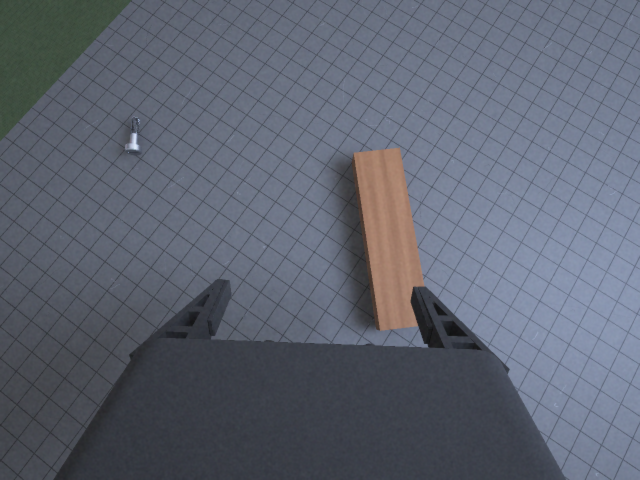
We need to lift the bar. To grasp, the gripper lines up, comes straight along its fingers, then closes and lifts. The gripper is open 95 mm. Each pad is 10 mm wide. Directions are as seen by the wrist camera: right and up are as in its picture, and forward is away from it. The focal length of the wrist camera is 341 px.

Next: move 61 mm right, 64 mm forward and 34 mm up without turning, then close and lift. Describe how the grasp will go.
It's held firmly, and lifts cleanly.

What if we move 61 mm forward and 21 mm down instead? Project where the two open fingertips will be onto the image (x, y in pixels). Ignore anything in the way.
(253, 305) and (388, 310)

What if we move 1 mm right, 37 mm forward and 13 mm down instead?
(247, 300) and (397, 305)

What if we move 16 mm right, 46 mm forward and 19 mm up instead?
(272, 249) and (416, 254)

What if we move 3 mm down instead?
(230, 293) and (411, 299)

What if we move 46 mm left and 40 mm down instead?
(142, 364) and (323, 370)

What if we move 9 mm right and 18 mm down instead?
(247, 320) and (428, 327)

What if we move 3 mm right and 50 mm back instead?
(205, 305) and (456, 315)

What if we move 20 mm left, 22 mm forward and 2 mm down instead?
(207, 285) and (368, 290)
